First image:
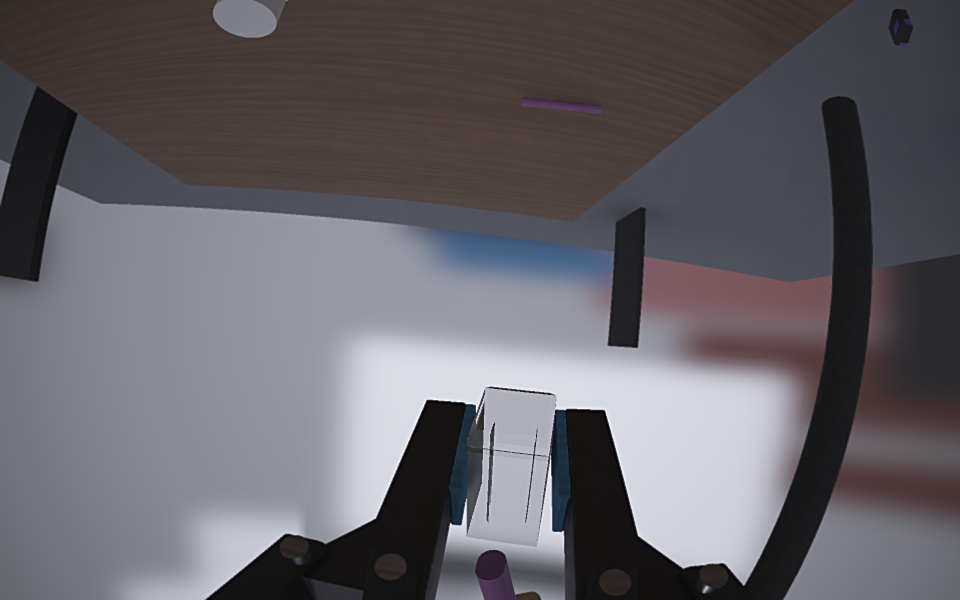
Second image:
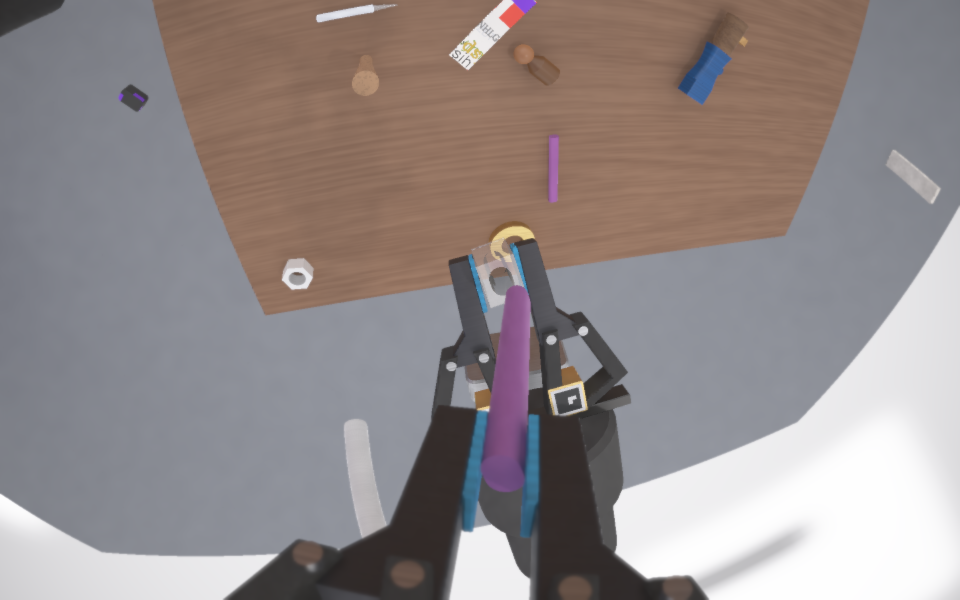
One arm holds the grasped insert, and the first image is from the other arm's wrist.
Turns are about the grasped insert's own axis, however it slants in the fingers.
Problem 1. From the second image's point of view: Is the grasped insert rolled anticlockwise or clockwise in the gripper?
anticlockwise
